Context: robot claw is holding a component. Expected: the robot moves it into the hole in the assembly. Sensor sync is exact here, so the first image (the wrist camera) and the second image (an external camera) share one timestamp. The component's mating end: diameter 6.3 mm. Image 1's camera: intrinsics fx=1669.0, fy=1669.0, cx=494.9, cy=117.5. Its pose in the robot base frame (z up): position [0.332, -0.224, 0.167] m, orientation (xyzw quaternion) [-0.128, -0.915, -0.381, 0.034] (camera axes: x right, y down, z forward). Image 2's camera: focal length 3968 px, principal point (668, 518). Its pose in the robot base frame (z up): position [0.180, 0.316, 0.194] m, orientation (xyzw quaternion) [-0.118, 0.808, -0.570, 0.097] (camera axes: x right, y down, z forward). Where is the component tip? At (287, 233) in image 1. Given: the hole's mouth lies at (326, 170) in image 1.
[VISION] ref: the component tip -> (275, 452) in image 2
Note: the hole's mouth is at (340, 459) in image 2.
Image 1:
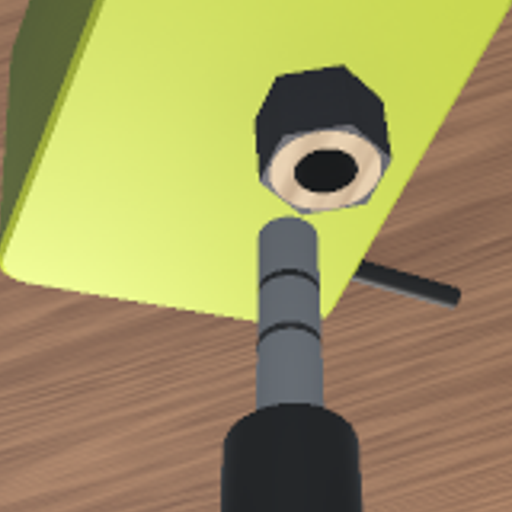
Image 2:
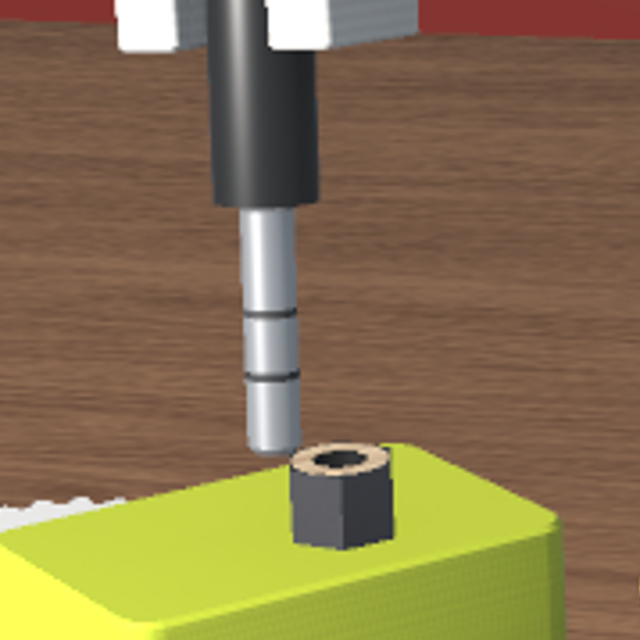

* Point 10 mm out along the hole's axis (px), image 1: (334, 241)
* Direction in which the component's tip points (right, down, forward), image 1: [-0.11, -0.61, 0.78]
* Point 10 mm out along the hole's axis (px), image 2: (335, 379)
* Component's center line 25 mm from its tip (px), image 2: (268, 243)
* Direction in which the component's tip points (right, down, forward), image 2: [0.01, 0.98, 0.22]
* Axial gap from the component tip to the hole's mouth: 0.2 cm
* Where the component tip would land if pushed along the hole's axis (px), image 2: (276, 469)
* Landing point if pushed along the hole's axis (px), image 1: (286, 218)

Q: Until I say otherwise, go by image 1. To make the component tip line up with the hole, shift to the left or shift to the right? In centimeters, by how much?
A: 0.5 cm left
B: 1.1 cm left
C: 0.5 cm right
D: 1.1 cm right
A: C

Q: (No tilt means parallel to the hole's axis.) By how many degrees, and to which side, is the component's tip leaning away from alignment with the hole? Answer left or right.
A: 3 degrees, right

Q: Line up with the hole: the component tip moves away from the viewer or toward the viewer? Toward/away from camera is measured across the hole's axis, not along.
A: Toward

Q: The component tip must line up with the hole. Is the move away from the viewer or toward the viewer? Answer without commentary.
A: Toward

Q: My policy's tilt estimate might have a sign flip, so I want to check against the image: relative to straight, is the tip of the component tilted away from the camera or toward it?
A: The tip is tilted away from the camera.
